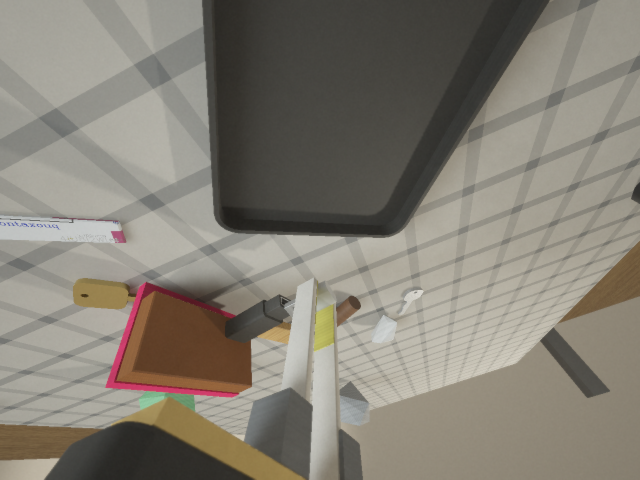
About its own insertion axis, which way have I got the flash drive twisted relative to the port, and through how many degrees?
Clockwise, through 22.0 degrees.

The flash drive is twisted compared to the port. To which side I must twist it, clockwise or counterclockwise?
Counterclockwise

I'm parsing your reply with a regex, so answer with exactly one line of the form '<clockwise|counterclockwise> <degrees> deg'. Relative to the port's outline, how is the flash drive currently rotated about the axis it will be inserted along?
clockwise 22.0 deg

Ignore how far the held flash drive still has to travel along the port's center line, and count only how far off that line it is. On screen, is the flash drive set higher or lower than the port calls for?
lower

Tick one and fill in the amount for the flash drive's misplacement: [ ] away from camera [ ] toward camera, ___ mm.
Toward camera, 6.3 mm

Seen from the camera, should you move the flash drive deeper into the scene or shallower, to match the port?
Deeper

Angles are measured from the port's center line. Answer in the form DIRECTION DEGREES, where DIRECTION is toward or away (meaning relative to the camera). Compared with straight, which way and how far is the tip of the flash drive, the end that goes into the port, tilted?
toward 8.2

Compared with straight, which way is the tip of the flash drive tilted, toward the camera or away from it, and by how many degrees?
Toward the camera, 8.2°

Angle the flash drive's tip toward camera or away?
away
